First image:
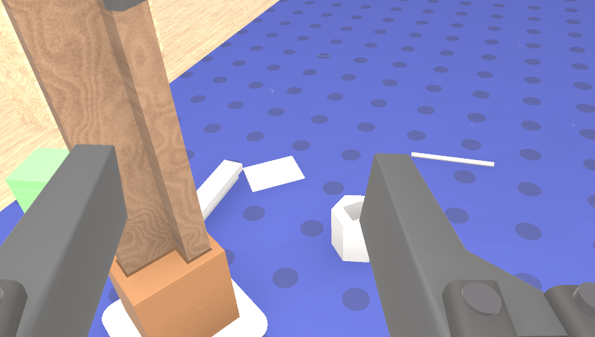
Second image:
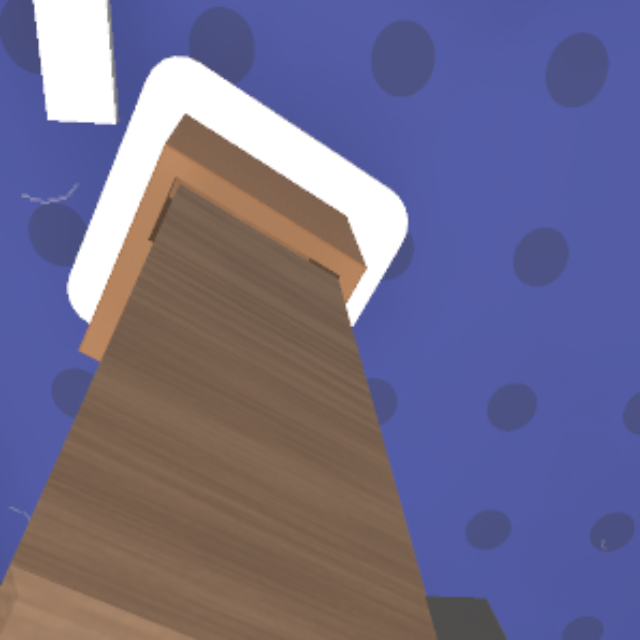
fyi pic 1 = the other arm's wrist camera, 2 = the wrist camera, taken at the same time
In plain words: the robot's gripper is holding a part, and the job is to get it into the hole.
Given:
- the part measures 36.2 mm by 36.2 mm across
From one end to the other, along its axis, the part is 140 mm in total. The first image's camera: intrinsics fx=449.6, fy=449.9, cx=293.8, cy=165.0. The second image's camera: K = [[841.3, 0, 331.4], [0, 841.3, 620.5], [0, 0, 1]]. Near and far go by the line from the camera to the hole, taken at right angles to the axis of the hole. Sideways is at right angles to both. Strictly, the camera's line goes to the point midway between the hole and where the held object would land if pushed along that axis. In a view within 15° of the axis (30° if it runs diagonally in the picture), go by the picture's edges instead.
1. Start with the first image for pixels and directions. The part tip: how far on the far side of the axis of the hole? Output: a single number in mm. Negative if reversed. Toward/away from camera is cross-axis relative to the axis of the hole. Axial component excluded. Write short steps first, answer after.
The first image: tip at (159, 248), hole at (158, 247)
The second image: tip at (222, 311), hole at (220, 310)
Let g be the gap along the axis, d the offset away from the first image's camera, and s the offset to the right in the first image
s ≈ 0.3 mm
In the first image it looks -0.2 mm out along the axis: 0.72 g + 0.69 d = -0.2
In the second image it looks 0.5 mm across the axis (right is positive): -0.85 d + 0.52 s = 0.5
Solving: g = 0.1 mm, d = -0.4 mm
So: -0.4
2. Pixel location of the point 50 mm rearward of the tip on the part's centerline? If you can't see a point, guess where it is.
(129, 164)
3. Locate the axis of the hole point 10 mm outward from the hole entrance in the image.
(153, 233)
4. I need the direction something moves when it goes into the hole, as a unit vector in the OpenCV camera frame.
[0.06, 0.79, 0.61]
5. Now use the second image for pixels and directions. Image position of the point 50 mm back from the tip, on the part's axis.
(211, 400)
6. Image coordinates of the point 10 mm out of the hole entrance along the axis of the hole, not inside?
(218, 325)
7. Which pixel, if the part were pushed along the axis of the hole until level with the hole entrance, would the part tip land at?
(222, 311)
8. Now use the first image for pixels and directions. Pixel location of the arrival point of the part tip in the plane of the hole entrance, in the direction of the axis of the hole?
(159, 248)
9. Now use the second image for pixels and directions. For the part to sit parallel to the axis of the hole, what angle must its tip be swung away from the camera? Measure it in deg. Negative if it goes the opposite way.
0
